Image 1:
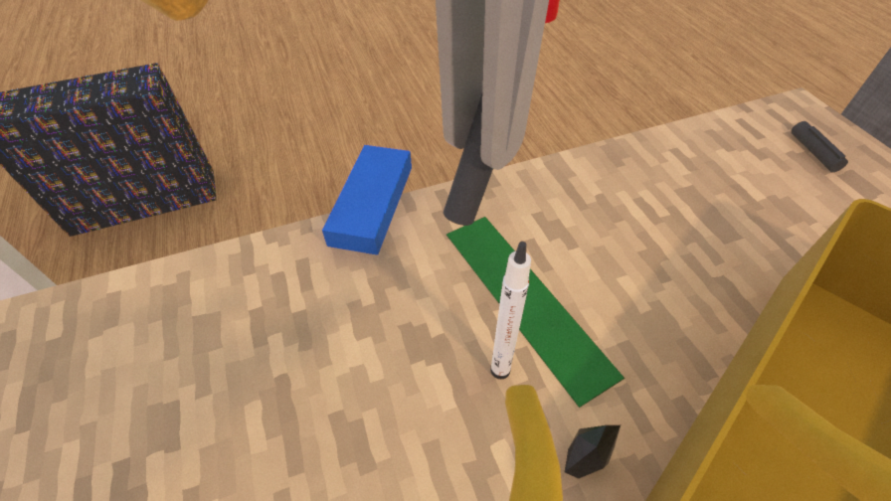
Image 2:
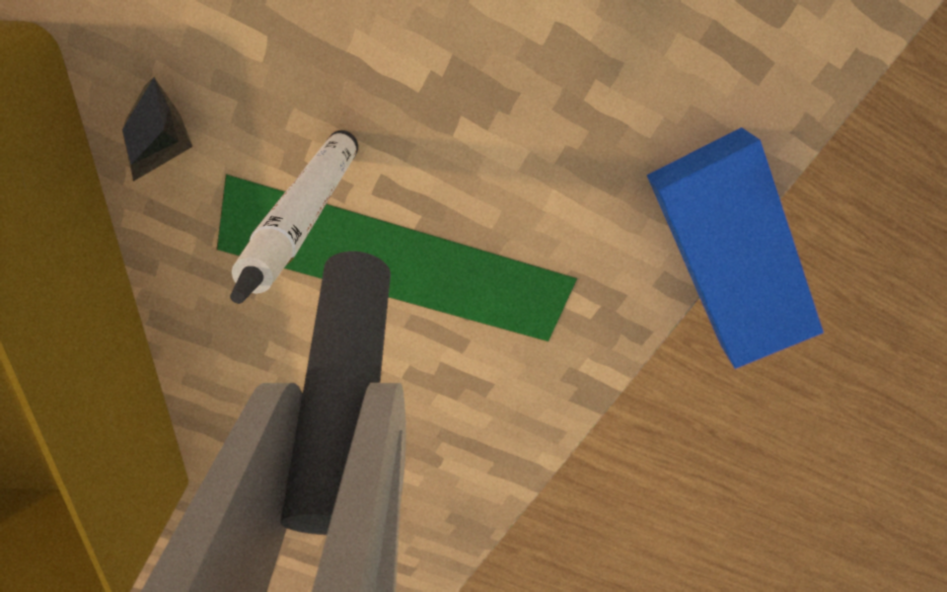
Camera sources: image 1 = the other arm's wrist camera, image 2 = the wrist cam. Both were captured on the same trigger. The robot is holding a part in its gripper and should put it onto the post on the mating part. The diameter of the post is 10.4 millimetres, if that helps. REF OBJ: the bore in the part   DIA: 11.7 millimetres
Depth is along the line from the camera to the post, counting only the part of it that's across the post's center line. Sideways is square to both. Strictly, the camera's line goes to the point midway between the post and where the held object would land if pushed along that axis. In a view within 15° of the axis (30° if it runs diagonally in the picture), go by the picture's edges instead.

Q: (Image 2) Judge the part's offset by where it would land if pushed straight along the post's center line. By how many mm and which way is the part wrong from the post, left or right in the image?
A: 19.0 mm right
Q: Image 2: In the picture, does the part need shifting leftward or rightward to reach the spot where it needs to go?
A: It needs shifting leftward.
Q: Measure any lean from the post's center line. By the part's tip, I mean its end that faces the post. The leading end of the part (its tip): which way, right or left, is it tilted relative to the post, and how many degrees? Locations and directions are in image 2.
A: Left, 14°
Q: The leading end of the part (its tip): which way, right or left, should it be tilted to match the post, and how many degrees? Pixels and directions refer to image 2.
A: Right, 14°
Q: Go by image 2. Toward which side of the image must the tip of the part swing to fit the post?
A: Right
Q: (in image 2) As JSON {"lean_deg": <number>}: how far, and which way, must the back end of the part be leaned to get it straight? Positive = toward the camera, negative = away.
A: {"lean_deg": 23}
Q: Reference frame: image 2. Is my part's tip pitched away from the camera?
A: No.
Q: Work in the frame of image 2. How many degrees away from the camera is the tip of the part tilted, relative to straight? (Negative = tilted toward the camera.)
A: -23°
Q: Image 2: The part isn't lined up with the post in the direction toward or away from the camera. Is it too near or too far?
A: Too near
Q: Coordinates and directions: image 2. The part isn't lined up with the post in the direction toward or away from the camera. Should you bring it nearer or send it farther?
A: Farther
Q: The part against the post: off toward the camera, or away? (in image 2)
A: toward the camera
